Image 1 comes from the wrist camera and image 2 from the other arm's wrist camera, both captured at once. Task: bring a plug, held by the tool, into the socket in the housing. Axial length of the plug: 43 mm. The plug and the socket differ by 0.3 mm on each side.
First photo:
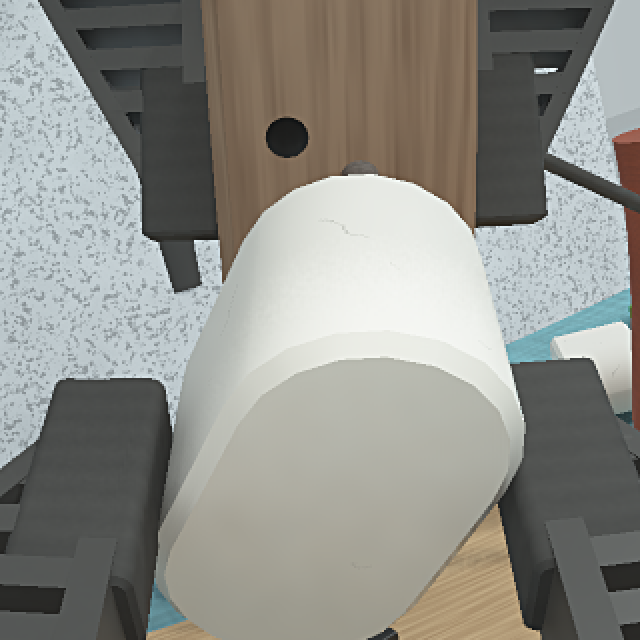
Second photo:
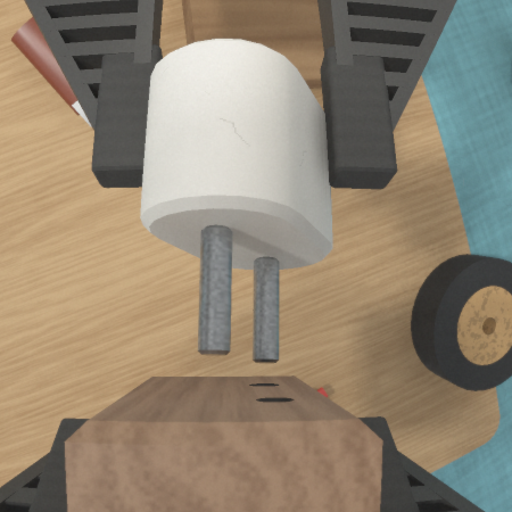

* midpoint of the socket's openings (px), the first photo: (291, 214)
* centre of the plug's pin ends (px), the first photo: (325, 244)
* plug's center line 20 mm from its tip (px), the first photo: (326, 352)
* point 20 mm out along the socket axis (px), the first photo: (290, 293)
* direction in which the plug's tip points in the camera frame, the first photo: [0.01, -0.40, 0.91]
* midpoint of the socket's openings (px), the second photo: (269, 391)
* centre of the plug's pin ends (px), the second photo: (242, 359)
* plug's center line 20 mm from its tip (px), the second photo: (244, 228)
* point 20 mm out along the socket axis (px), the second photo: (268, 253)
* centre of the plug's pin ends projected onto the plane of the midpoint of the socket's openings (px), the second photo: (242, 390)
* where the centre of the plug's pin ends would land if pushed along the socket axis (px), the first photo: (323, 228)
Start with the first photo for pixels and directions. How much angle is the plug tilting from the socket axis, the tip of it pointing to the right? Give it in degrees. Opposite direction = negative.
1
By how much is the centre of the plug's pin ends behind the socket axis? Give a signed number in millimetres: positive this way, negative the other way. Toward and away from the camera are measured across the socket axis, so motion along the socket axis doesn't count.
1.9
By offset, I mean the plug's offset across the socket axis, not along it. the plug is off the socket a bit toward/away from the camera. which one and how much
away, 1.9 mm
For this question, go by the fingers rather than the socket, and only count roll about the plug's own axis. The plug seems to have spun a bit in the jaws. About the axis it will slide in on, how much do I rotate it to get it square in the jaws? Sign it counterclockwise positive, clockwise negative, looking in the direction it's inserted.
25°
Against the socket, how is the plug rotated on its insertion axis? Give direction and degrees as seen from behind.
Clockwise 25°
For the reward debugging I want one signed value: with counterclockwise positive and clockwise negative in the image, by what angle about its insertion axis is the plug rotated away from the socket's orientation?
-25°
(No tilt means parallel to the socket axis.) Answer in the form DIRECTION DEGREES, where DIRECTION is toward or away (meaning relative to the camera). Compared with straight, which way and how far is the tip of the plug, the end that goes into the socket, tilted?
toward 7
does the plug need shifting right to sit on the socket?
no
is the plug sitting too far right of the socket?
yes
